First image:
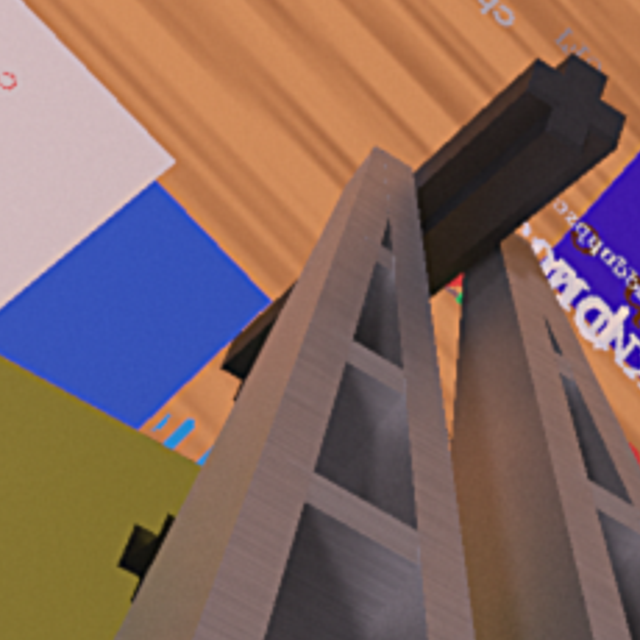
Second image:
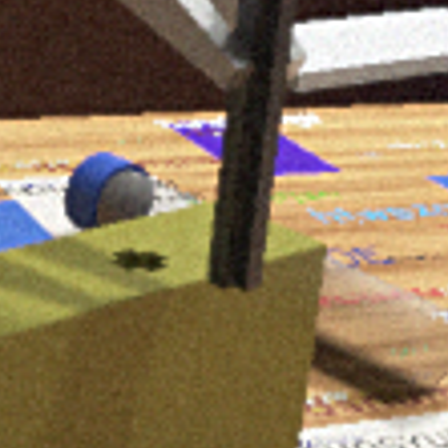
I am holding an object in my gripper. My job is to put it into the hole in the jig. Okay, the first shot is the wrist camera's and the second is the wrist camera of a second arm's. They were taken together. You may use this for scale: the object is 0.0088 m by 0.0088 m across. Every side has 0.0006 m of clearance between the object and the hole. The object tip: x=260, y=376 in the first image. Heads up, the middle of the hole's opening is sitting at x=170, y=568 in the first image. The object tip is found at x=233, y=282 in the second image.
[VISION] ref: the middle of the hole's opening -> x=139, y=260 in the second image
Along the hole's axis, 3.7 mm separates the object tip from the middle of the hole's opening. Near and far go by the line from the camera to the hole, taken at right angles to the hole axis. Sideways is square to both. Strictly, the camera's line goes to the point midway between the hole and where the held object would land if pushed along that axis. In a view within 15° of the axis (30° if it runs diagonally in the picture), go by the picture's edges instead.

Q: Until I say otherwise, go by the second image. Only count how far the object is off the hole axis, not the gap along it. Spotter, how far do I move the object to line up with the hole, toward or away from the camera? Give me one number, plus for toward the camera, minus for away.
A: -15 mm
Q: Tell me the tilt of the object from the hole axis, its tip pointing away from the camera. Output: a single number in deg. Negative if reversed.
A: 0
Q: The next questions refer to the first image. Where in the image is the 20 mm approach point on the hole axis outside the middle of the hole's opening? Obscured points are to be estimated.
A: x=256, y=504
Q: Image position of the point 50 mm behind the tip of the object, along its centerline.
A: x=514, y=157
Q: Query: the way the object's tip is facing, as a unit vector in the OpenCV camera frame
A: [-0.50, 0.41, 0.76]
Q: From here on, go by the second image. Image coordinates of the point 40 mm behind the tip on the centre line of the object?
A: x=261, y=48
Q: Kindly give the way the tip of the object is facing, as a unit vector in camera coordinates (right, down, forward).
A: [-0.08, 0.95, 0.30]
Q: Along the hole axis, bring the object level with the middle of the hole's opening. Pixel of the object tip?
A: x=230, y=302
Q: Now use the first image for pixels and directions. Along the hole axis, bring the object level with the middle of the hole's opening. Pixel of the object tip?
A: x=245, y=389
